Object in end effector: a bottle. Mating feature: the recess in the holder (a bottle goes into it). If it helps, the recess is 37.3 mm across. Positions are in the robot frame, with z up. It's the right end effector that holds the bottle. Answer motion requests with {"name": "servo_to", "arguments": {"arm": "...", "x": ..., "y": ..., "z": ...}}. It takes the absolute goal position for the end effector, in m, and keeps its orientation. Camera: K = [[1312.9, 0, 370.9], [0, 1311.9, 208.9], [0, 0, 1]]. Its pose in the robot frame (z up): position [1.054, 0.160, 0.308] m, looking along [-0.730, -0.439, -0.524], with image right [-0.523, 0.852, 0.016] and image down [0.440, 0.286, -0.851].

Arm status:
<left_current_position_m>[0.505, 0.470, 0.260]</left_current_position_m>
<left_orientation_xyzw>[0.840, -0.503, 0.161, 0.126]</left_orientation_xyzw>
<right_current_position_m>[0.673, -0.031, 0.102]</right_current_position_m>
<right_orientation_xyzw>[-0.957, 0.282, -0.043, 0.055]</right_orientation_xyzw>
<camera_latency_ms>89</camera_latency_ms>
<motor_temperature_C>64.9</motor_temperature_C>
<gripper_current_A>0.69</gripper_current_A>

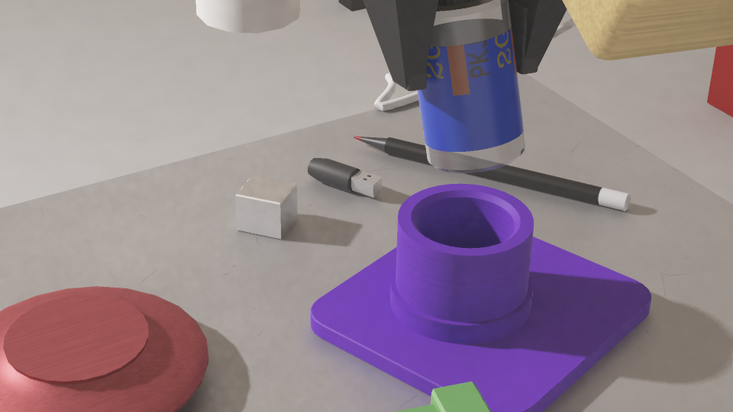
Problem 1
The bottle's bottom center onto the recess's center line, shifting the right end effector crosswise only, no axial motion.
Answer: {"name": "servo_to", "arguments": {"arm": "right", "x": 0.676, "y": -0.033, "z": 0.102}}
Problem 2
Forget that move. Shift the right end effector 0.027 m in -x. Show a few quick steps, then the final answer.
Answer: Now at [0.673, -0.031, 0.102]
Move by [-0.027, 0.000, 0.000]
x: 0.673 - 0.027 = 0.646
y: -0.031 + 0.000 = -0.031
z: 0.102 + 0.000 = 0.102
Final answer: {"name": "servo_to", "arguments": {"arm": "right", "x": 0.646, "y": -0.031, "z": 0.102}}
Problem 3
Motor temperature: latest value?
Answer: 64.9 C
